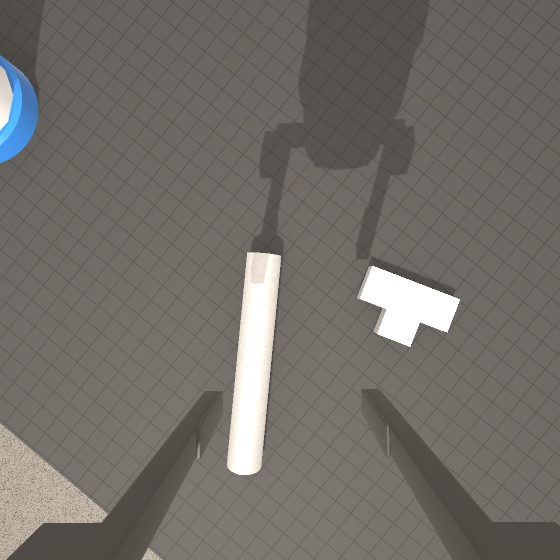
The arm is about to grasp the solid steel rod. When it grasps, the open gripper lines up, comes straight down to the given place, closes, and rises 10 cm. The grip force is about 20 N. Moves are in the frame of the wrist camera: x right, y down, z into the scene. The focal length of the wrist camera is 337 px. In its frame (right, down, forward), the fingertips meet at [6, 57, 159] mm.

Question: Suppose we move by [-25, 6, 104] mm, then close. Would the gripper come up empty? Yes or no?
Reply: No

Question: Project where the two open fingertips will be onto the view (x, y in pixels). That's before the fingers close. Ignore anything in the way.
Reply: [213, 362] and [296, 361]
